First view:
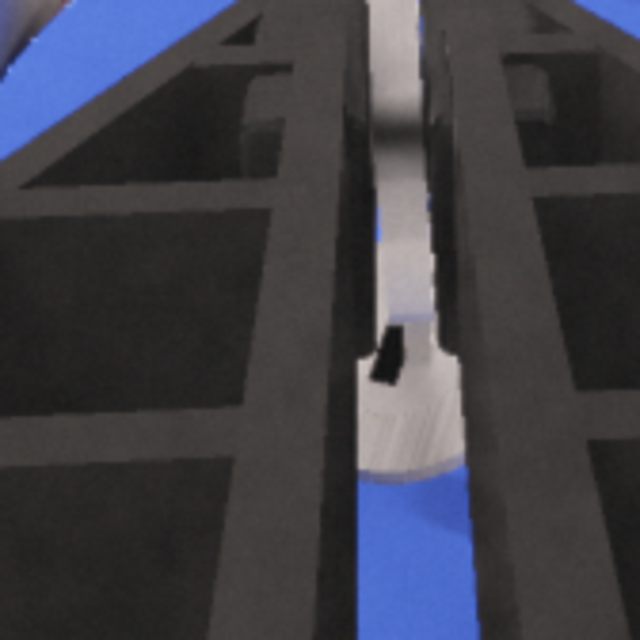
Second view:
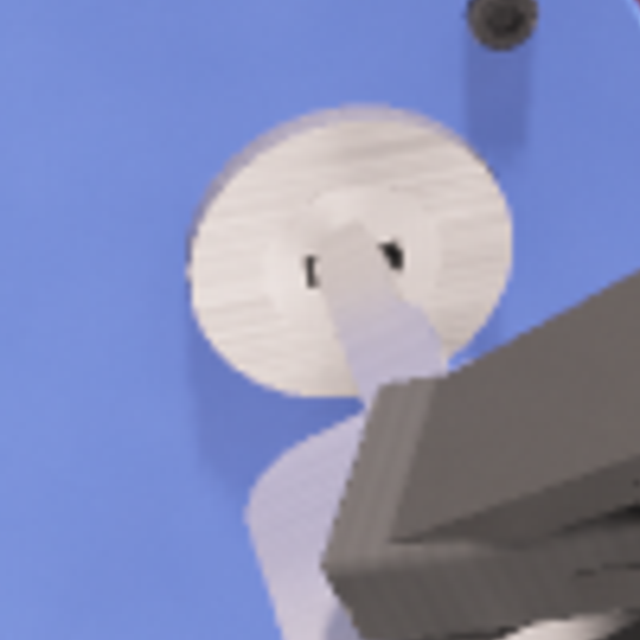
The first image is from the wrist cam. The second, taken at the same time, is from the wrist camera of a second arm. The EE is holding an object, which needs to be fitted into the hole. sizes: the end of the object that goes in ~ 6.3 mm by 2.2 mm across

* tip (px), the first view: (419, 355)
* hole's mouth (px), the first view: (392, 349)
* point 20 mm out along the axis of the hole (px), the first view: (377, 207)
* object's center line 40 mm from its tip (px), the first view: (395, 40)
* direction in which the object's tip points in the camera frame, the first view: [0.03, 0.72, 0.70]
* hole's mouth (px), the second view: (353, 263)
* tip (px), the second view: (351, 236)
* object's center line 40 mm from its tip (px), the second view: (498, 597)
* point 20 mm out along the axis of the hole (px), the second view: (421, 433)
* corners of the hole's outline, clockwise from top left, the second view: (303, 257), (400, 239), (403, 270), (307, 288)
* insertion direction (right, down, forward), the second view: [-0.31, -0.61, 0.73]
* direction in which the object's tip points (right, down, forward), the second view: [-0.31, -0.61, 0.73]
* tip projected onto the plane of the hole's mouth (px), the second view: (351, 235)
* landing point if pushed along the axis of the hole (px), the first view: (419, 356)

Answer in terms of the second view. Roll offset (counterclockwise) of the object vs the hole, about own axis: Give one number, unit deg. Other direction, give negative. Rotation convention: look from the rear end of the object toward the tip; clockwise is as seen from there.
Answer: 18

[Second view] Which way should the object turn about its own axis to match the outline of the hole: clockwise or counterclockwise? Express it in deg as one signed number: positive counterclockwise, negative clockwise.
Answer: -18

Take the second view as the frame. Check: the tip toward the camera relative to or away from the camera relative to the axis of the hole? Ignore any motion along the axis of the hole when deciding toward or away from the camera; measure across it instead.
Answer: toward
